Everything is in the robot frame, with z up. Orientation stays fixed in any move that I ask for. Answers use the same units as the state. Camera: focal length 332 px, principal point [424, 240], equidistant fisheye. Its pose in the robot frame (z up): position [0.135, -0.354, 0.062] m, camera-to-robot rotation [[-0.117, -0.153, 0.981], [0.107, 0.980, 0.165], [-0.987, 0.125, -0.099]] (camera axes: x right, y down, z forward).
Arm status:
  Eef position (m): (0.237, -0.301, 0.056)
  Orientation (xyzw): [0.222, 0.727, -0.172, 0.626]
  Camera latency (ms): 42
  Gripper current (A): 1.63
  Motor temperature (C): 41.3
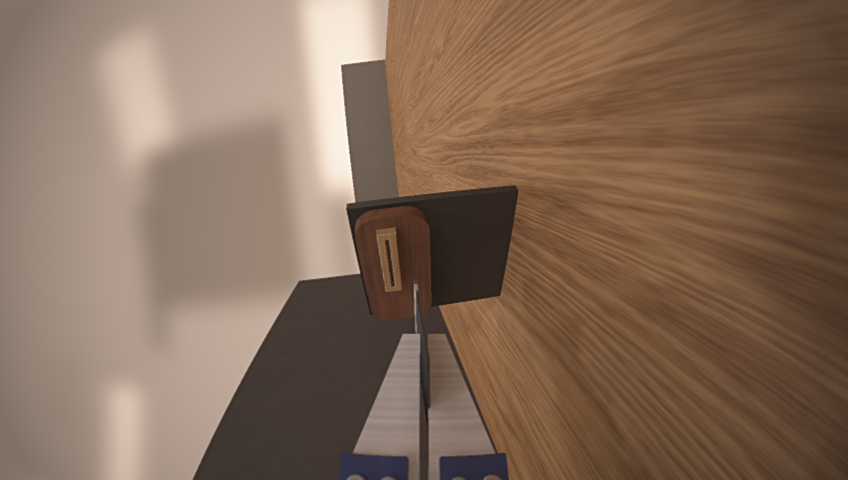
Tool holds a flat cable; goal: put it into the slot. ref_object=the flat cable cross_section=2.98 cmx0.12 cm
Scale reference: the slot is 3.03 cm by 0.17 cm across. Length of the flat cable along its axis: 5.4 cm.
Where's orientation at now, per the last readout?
[0.222, 0.727, -0.172, 0.626]
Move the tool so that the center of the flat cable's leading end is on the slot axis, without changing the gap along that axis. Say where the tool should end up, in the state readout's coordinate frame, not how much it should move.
(0.236, -0.303, 0.064)
